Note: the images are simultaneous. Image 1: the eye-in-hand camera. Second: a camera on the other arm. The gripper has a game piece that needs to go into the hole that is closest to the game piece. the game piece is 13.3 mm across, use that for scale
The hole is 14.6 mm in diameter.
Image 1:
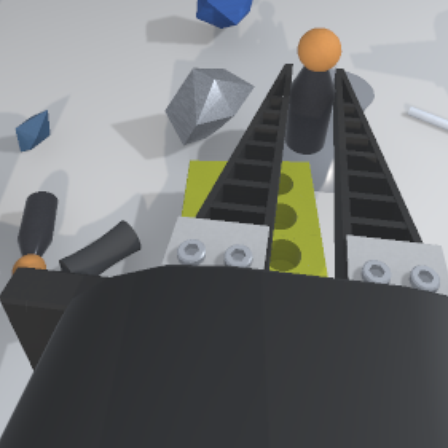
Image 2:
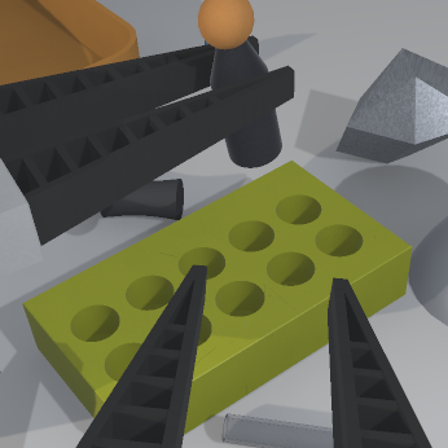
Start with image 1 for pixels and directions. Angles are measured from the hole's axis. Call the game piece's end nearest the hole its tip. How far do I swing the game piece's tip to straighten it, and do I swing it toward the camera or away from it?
10°, toward the camera

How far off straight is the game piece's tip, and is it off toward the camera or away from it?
10°, away from the camera

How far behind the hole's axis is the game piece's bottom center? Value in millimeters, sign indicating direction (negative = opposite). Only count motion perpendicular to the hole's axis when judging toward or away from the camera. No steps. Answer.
5.2

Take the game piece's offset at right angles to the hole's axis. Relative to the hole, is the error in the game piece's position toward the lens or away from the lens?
Away from the lens

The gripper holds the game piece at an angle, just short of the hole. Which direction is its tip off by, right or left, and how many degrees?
Left, 2 degrees
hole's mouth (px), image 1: (282, 254)
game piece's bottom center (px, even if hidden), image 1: (304, 139)
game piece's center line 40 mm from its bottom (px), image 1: (320, 42)
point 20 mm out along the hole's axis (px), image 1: (286, 219)
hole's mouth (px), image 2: (239, 298)
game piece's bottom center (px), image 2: (255, 150)
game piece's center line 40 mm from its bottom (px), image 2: (223, 9)
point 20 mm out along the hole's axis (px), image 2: (236, 248)
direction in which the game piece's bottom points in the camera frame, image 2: [0.23, 0.56, 0.80]
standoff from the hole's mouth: 53.2 mm
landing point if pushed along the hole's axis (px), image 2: (261, 299)
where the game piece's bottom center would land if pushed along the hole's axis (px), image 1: (292, 244)
